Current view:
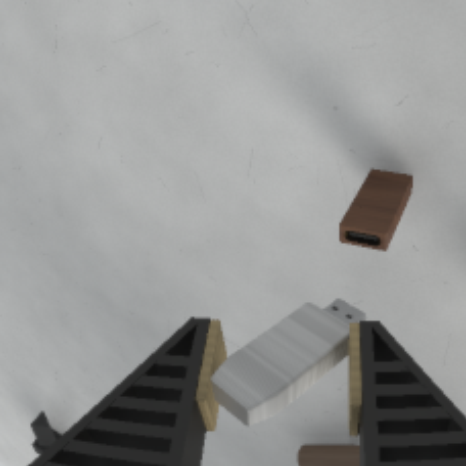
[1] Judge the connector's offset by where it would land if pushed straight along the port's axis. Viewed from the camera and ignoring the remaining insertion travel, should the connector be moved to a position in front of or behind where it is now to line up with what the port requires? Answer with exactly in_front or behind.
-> in_front
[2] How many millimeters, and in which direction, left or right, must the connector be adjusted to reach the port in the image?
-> 5 mm, left
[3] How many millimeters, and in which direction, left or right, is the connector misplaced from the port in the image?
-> 5 mm, right
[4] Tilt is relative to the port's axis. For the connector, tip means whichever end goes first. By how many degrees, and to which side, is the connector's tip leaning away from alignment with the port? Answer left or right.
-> 20 degrees, right
